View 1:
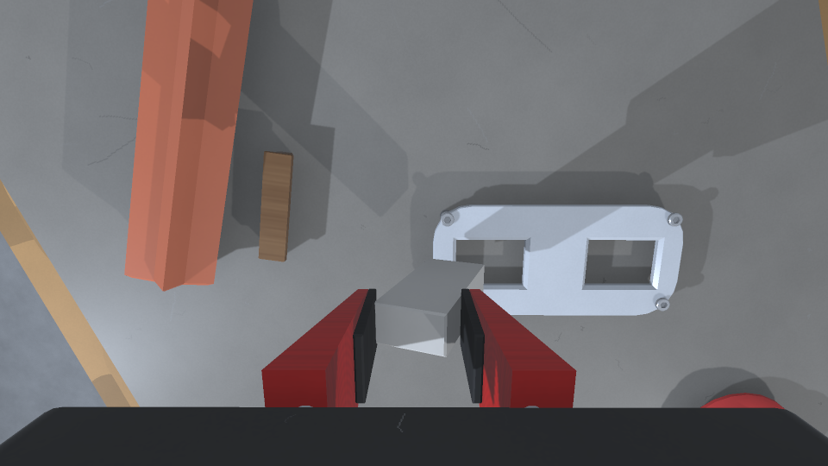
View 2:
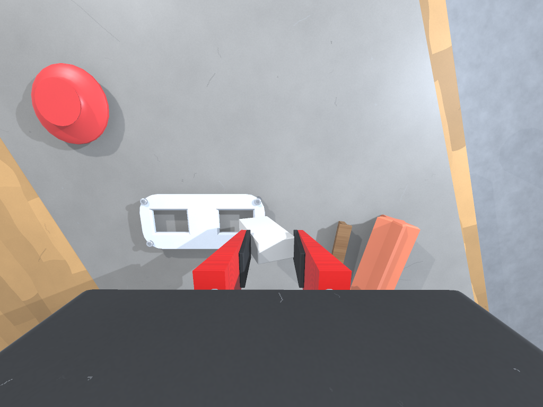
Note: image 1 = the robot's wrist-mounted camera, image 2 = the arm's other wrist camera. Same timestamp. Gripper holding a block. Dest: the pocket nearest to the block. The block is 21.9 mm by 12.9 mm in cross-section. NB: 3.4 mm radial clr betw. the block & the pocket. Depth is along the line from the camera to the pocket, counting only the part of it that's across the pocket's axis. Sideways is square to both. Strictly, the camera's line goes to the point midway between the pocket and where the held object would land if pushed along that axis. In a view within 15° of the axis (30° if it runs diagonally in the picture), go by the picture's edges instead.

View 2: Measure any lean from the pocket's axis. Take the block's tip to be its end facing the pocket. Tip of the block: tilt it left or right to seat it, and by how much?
Right by 19°
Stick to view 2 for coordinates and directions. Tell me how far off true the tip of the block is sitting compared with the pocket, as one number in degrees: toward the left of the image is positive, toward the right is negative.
19°
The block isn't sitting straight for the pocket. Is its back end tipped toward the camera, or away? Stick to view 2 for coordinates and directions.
Toward
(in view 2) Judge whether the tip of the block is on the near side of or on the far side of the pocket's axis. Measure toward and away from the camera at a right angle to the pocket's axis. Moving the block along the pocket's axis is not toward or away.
near side
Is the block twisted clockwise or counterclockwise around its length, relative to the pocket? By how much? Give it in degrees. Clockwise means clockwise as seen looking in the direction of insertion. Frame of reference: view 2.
0°
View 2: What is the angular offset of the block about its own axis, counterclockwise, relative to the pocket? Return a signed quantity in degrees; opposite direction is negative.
0
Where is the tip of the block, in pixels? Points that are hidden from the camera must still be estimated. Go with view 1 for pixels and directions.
(455, 276)
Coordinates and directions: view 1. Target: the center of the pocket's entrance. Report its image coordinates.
(490, 263)
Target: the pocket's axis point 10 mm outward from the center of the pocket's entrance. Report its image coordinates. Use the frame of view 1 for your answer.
(495, 271)
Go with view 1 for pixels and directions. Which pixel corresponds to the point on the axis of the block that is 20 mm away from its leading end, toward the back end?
(439, 295)
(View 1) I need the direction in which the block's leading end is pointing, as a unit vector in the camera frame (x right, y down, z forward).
[0.37, -0.23, 0.90]
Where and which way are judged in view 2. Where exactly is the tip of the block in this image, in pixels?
(253, 225)
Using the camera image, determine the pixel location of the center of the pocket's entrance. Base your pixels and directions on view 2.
(235, 222)
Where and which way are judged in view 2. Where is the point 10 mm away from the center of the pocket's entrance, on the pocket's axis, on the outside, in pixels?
(233, 226)
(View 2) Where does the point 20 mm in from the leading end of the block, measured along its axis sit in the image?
(261, 234)
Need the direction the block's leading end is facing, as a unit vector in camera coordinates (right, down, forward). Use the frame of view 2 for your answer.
[-0.36, -0.20, 0.91]
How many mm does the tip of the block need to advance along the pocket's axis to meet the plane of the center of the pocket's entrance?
12.4 mm
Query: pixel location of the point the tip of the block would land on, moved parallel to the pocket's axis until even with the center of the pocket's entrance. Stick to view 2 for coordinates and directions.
(254, 220)
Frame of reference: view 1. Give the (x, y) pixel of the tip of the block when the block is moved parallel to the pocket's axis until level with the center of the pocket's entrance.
(453, 267)
